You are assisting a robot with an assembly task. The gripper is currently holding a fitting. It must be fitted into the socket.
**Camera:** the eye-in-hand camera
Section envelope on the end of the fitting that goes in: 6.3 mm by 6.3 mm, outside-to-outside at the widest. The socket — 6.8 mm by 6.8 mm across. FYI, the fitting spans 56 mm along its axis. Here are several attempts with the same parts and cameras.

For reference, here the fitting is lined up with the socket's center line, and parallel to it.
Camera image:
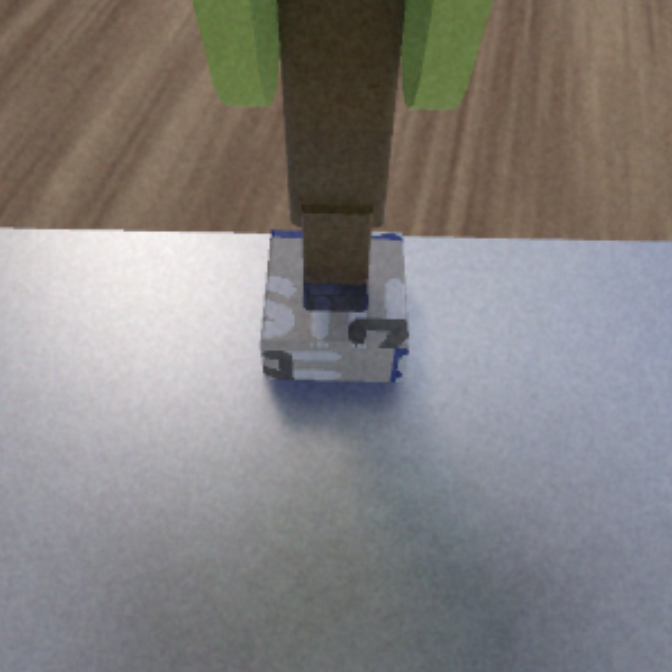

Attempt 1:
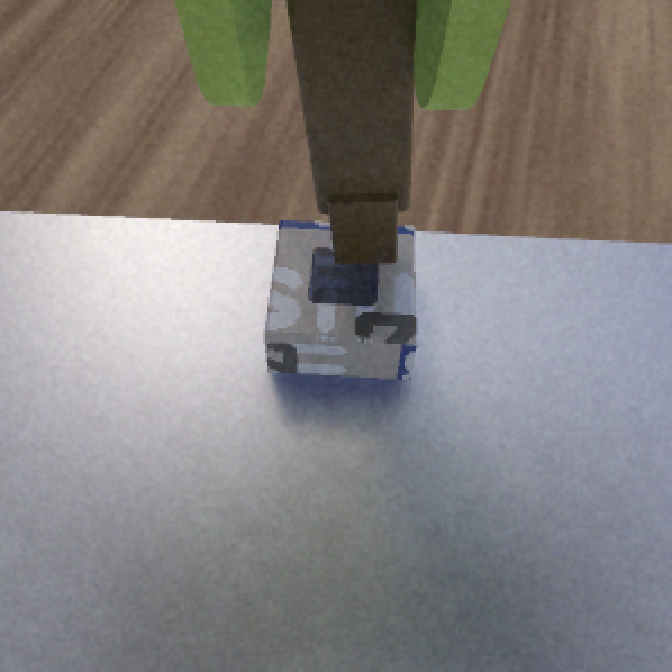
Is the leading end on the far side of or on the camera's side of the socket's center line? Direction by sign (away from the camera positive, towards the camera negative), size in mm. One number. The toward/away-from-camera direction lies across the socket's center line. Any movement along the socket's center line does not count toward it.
2.9

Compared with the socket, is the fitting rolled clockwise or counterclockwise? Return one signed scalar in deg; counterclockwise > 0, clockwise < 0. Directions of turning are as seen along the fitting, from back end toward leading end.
2
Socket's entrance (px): x=343, y=275
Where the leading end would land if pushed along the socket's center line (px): x=364, y=254
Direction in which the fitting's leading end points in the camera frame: [0.08, 0.58, 0.81]

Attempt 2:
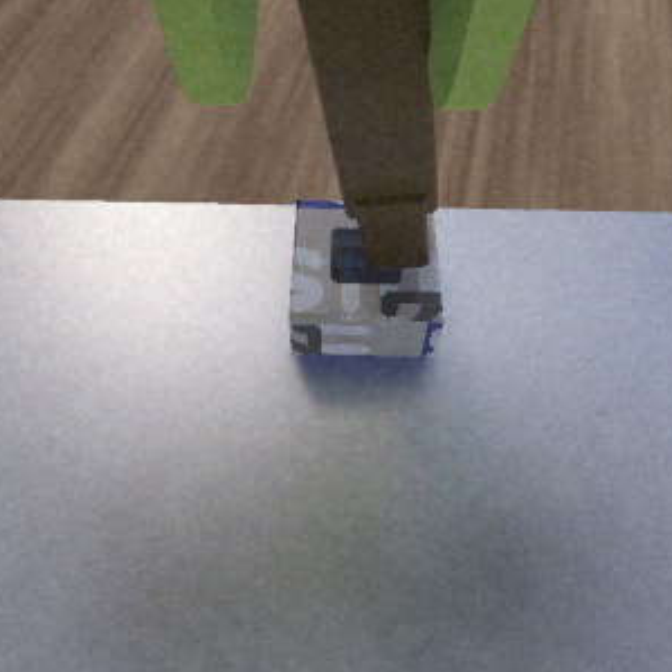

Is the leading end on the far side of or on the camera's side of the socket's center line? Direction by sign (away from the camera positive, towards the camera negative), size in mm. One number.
1.3

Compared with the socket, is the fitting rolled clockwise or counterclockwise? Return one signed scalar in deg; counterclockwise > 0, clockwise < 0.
0
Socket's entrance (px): x=365, y=254
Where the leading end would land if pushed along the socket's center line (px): x=396, y=247
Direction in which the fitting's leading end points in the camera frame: [0.16, 0.59, 0.79]
